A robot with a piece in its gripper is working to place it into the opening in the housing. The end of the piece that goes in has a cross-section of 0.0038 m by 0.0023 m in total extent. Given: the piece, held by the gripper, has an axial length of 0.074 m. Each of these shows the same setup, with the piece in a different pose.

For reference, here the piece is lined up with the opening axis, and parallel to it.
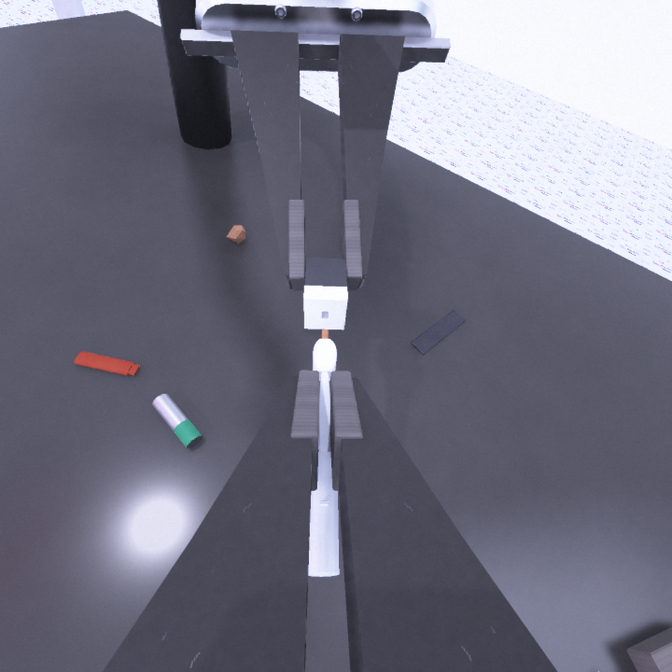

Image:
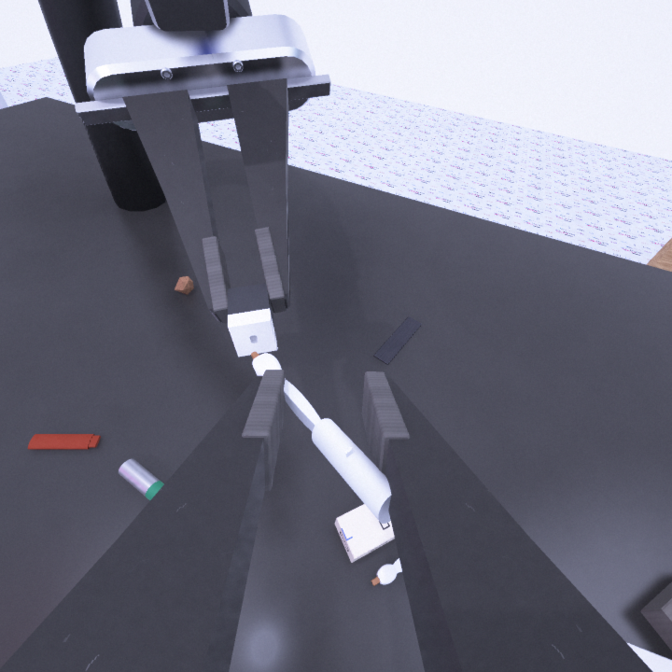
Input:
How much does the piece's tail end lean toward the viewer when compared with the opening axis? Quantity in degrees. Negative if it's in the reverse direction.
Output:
15
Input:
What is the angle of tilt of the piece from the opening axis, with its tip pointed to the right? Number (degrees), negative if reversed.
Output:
-22
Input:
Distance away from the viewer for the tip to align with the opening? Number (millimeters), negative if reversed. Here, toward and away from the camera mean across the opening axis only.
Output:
1
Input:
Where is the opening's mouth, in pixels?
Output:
(254, 339)
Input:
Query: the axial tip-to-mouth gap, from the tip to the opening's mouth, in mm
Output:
10 mm

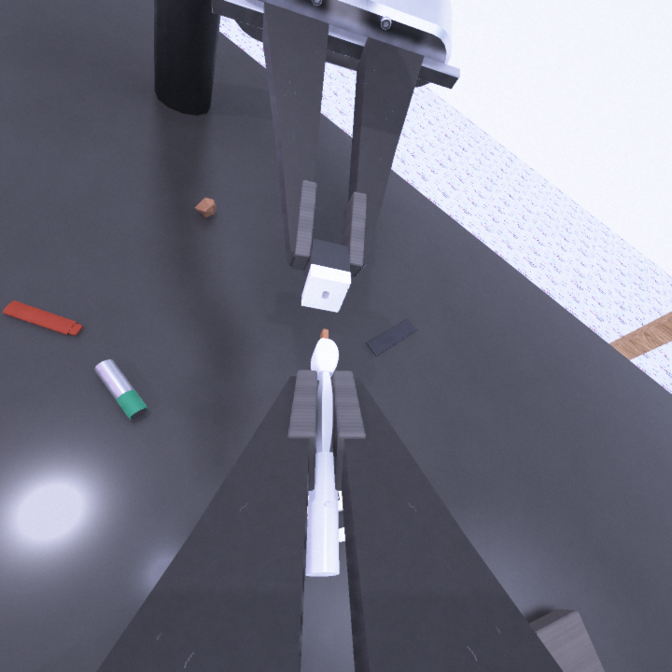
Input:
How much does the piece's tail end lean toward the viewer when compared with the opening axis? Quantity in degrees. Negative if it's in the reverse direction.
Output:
0
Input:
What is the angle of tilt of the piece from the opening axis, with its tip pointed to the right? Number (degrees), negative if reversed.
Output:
0
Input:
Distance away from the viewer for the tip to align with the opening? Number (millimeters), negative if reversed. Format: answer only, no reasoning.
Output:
0
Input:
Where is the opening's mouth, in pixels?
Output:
(325, 295)
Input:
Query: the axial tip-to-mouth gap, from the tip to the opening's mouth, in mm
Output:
19 mm

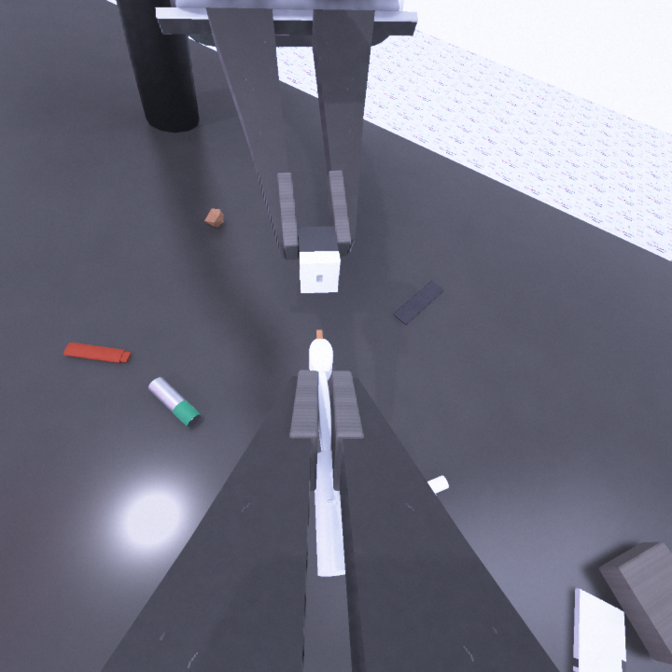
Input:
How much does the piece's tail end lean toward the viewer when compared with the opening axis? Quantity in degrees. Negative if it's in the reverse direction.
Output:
3
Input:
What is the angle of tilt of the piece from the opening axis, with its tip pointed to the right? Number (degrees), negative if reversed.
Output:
1
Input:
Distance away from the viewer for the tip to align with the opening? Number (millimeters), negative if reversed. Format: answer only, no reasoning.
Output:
0
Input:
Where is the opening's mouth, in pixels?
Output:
(319, 278)
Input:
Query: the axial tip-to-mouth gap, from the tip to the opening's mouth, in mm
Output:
29 mm

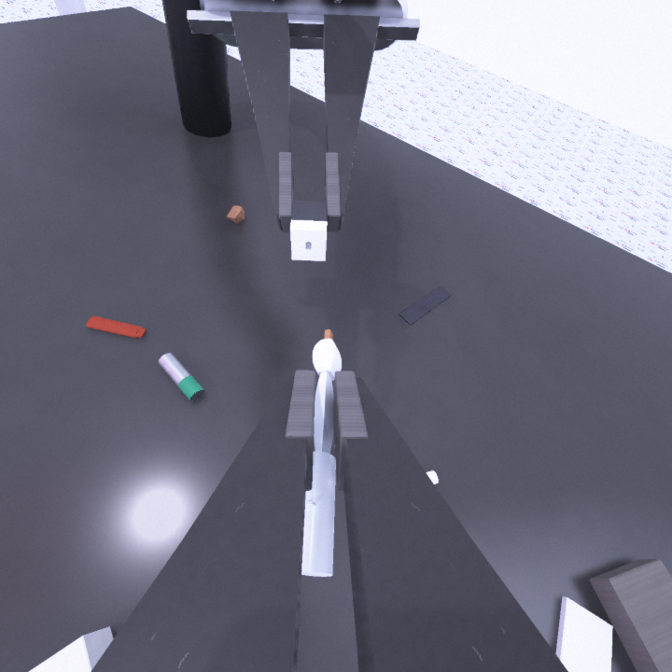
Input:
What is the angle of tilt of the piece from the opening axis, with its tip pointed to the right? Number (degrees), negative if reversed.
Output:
2
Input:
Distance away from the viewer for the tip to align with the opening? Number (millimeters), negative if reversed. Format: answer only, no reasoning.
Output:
0
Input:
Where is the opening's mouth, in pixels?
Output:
(308, 245)
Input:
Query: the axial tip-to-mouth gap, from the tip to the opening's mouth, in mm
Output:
51 mm

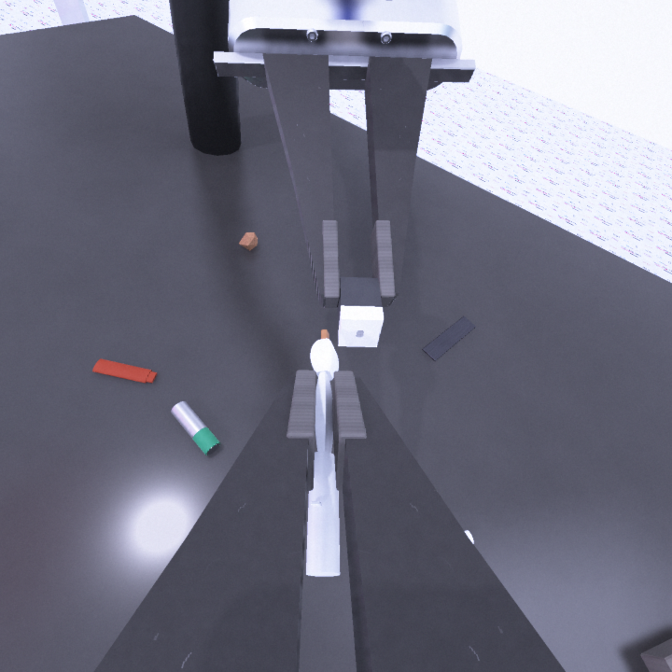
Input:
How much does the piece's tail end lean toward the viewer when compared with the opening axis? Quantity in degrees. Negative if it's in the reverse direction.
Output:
0
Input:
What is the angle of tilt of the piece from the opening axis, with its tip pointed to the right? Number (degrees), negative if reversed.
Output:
0
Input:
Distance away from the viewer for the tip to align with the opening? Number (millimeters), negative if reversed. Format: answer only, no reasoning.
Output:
8
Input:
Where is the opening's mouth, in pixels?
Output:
(360, 333)
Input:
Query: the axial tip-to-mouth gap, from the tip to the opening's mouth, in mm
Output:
5 mm

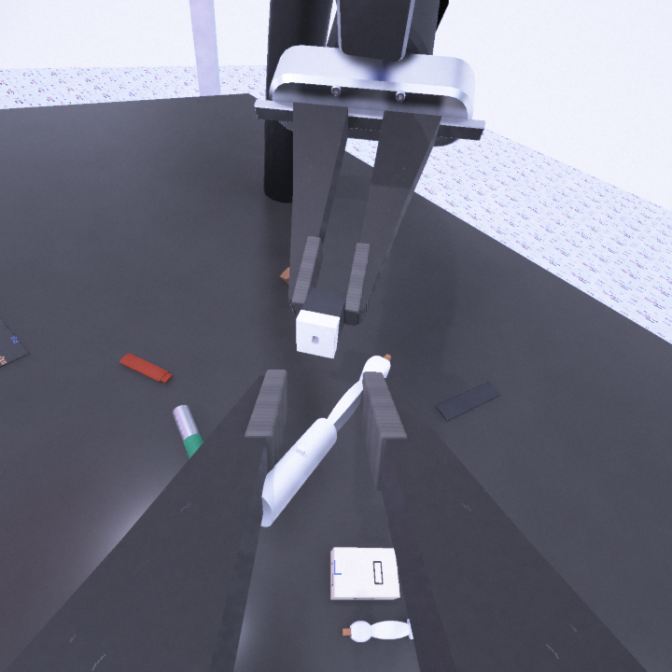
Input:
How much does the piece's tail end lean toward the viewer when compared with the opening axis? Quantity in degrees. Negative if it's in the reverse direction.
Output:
10
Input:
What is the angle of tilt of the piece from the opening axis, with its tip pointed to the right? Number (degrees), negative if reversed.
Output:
19
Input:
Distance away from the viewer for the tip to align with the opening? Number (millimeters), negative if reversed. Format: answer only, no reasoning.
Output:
5
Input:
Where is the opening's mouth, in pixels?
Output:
(315, 340)
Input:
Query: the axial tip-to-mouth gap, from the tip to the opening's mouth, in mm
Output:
5 mm

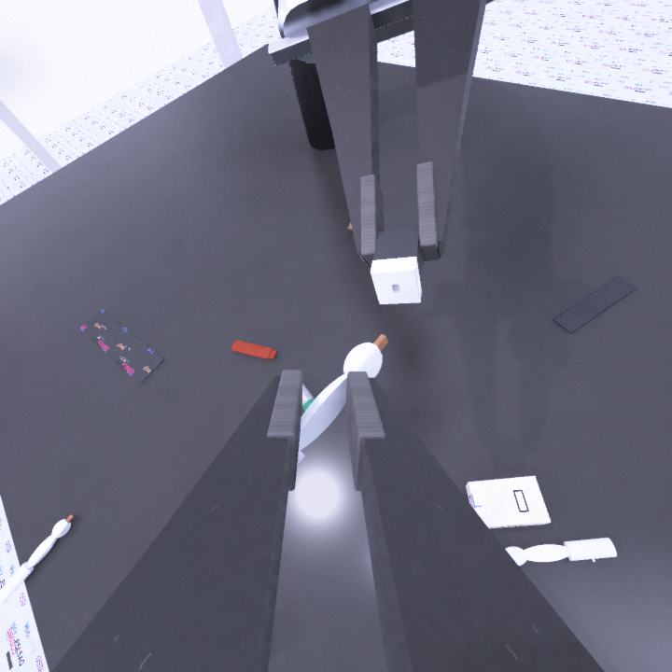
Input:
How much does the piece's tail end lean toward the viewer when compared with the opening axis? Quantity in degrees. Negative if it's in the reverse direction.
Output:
-8
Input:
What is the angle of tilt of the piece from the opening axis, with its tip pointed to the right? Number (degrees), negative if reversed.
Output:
28
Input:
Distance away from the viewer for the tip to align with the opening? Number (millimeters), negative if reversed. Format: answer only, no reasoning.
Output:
-3
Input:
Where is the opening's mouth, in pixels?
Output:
(396, 288)
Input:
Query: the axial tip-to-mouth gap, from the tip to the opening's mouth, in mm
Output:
21 mm
